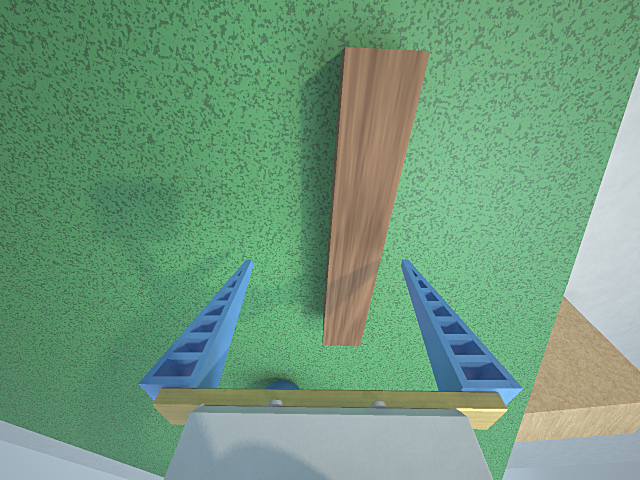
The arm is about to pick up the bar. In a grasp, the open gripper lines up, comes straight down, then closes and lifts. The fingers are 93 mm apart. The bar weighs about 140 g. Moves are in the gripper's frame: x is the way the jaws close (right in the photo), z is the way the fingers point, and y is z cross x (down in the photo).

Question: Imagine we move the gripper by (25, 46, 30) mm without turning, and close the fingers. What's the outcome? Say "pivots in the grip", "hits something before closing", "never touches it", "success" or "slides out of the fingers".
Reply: success

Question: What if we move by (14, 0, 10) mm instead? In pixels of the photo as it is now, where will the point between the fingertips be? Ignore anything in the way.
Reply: (347, 252)

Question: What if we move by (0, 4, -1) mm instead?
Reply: (326, 268)
